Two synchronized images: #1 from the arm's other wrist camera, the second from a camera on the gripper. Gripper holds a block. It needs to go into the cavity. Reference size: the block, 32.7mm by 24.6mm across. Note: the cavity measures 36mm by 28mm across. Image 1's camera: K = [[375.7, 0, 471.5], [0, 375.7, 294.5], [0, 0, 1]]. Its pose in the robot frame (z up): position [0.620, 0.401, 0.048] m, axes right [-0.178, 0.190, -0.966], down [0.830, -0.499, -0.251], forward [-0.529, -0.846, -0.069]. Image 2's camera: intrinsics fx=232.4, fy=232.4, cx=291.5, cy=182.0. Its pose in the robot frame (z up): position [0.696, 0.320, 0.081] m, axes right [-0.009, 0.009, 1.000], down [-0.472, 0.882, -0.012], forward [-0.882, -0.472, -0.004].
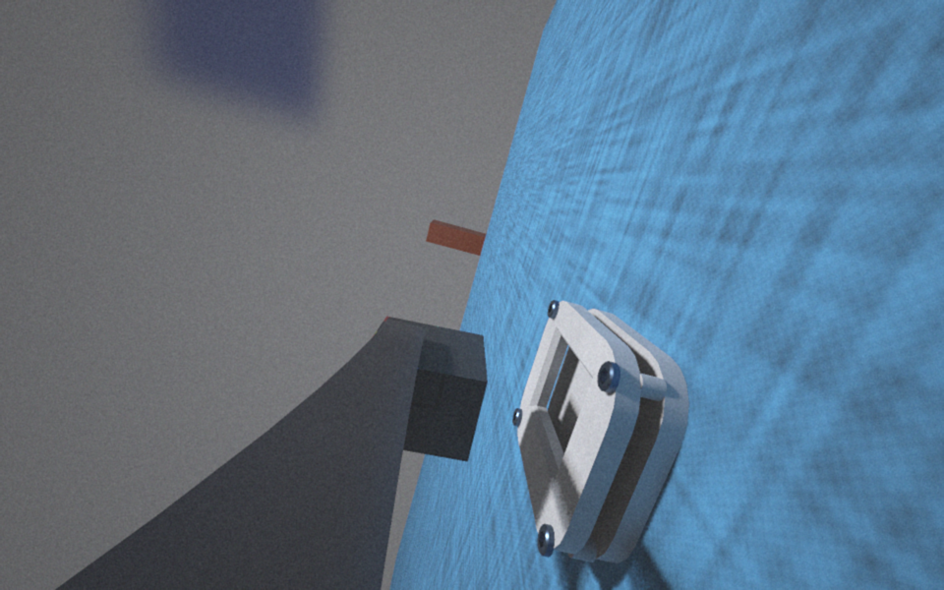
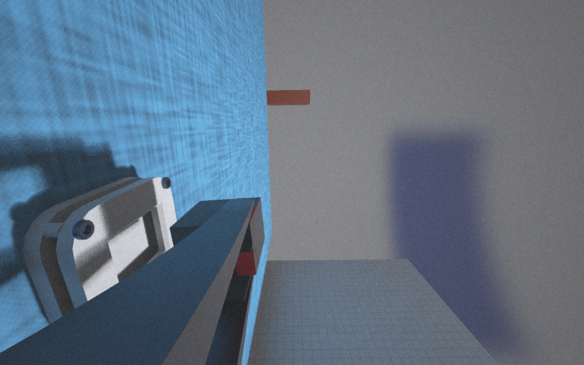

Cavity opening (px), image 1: (554, 394)
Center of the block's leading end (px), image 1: (476, 391)
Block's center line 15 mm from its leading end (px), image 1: (428, 382)
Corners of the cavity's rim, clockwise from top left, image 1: (555, 333), (587, 380), (553, 473), (531, 404)
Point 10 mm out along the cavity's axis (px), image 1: (523, 387)
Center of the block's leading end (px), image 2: (191, 235)
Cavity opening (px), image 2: (145, 246)
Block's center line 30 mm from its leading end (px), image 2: (252, 232)
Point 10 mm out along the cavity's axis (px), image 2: (165, 246)
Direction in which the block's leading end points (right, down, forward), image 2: [-1.00, 0.06, 0.02]
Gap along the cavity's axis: 23 mm
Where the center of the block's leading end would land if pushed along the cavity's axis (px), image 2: (144, 236)
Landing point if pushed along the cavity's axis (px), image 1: (548, 409)

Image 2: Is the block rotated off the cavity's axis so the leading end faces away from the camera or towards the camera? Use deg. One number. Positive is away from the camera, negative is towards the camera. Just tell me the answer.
2

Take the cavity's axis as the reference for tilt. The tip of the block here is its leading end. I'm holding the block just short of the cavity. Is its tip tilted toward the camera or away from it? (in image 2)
Away from the camera.

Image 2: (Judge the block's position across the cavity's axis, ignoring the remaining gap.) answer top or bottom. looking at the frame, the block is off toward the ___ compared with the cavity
top

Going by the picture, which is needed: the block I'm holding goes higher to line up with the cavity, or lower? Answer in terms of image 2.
lower

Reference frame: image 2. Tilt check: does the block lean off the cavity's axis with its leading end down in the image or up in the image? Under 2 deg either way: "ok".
Down

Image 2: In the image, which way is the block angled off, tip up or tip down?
Tip down

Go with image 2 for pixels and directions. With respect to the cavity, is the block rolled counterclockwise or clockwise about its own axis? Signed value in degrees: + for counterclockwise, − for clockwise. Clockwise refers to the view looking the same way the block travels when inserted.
-2

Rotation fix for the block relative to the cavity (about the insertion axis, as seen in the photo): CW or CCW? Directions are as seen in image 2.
CCW

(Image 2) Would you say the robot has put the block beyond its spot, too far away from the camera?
No

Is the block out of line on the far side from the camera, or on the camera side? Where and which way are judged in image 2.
On the camera side, 2 mm.

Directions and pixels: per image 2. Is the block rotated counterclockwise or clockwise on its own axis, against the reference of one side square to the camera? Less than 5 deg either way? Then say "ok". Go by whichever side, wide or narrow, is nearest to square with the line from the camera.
Counterclockwise

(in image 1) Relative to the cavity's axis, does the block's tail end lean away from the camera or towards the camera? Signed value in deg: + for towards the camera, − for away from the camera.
-1

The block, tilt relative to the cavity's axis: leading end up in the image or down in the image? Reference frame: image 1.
Up
